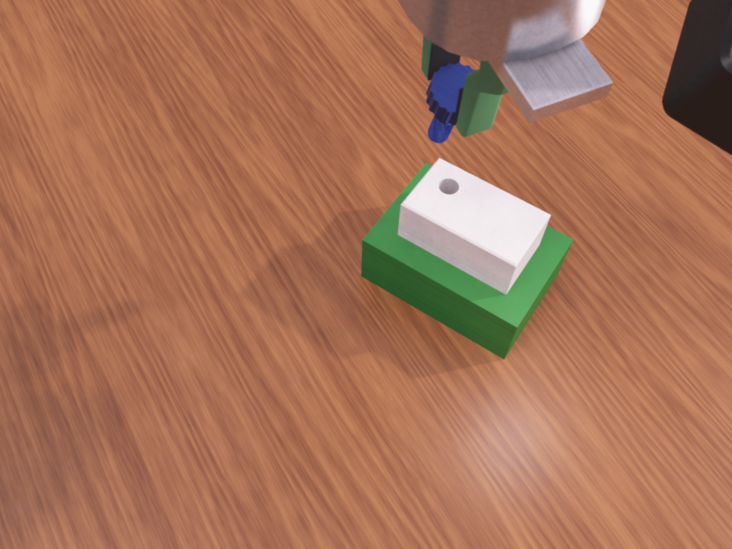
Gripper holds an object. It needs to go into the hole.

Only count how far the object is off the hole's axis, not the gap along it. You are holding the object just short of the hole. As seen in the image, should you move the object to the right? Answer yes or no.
Yes
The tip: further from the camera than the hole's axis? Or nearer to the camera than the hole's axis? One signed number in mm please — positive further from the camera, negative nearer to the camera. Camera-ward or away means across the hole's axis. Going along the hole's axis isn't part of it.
-6.1
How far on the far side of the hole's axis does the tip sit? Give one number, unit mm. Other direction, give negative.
-6.1
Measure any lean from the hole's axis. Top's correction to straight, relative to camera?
14° away from the camera.
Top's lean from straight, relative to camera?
14° toward the camera.
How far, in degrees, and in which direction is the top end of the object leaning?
9° to the right
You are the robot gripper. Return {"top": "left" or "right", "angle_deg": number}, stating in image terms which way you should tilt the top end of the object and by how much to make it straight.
{"top": "left", "angle_deg": 9}
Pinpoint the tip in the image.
(437,134)
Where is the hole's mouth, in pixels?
(448,186)
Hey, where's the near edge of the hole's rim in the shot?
(447,194)
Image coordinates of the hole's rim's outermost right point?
(459,188)
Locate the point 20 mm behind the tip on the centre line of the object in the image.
(450,106)
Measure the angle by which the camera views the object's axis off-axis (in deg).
30
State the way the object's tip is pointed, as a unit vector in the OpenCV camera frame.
[-0.13, 0.29, 0.95]
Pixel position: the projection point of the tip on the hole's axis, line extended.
(460,125)
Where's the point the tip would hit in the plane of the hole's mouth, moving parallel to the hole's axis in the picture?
(428,195)
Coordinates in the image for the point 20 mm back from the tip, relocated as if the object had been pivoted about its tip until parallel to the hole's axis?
(443,94)
